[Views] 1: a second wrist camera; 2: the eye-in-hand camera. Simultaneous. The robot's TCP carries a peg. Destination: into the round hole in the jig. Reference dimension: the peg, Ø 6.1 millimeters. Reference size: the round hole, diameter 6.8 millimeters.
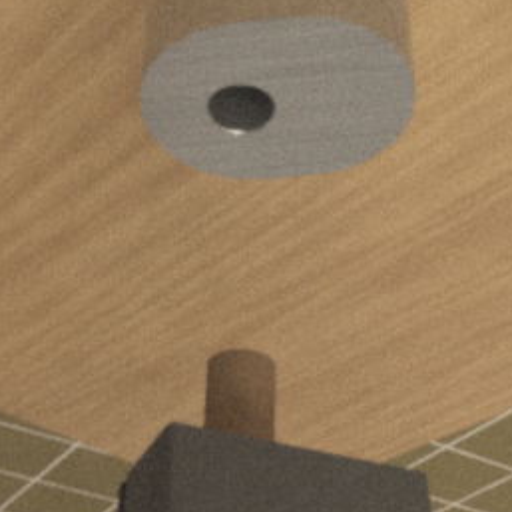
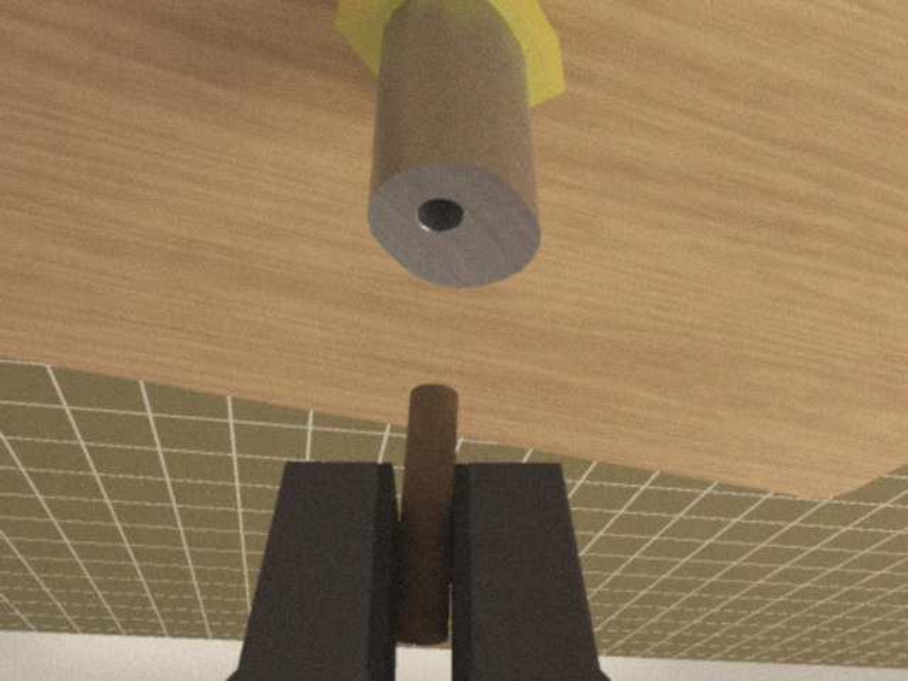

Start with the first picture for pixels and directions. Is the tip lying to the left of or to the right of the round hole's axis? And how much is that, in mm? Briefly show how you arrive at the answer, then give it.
Tip at [241, 365], round hole at [241, 109]
Gap along the axis ≈ 29.5 mm
Pushed straight in, it lands at [246, 116]
Its miss has a component of 6.0 px to the right
Scale that way ≈ 9.77 px/mm
Offset = 6.0 / 9.77 = 0.6 mm
Answer: 0.6 mm right
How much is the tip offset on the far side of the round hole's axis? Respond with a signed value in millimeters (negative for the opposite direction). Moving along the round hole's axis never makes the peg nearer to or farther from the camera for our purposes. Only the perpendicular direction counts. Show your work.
The first picture: tip at [241, 365], round hole at [241, 109]
The second picture: tip at [434, 396], round hole at [440, 216]
Let g be the gap along the axis, d the offset away from the first picture's camera, and s the offset to the right in the first picture
s ≈ 0.6 mm
In the first picture it looks 22.1 mm out along the axis: 0.73 g + 0.69 d = 22.1
In the second picture it looks -0.6 mm across the axis (right is positive): -0.92 d + 0.39 s = -0.6
Solving: g = 29.4 mm, d = 0.9 mm
Answer: 0.9
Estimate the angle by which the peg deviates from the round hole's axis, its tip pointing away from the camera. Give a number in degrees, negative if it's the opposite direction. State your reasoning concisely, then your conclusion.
If it were straight, the peg would be seen about 60° from end-on
It's seen about 62° from end-on
Its back end leans 62 - 60 = 2° further from the camera, so its tip points nearer to the camera
Answer: -2
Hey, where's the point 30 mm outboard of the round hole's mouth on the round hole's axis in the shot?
[234, 365]
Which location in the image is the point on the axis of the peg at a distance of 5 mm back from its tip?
[239, 417]
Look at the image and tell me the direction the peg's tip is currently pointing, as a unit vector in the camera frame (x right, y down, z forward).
[0.02, -0.85, 0.53]
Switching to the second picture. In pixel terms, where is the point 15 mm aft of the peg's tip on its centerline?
[427, 509]
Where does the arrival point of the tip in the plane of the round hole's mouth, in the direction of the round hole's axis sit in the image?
[436, 220]
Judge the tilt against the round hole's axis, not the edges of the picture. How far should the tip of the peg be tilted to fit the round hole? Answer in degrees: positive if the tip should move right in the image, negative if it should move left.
-2°
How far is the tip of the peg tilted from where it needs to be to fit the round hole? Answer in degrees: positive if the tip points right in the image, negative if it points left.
+2°
